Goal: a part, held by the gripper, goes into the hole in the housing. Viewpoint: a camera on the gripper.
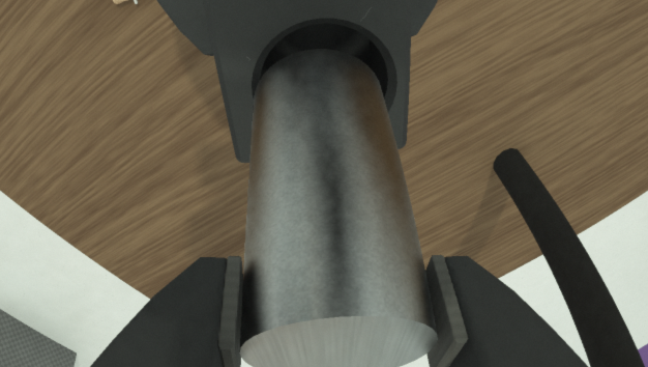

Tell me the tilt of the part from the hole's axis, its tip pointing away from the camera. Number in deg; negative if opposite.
-10
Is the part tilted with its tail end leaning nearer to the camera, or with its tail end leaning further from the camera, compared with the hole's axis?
Further
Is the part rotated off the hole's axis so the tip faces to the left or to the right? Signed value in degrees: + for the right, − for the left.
2
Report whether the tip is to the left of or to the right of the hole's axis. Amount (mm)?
2.3 mm left
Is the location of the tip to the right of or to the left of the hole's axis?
Left
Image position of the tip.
[318, 103]
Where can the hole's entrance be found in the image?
[325, 87]
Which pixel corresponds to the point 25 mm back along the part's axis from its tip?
[326, 183]
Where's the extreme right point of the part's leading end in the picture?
[382, 95]
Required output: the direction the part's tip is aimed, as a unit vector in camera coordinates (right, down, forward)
[0.01, -0.77, 0.64]
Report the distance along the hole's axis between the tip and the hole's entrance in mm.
6.5 mm
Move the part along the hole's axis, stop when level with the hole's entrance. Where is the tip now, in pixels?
[316, 91]
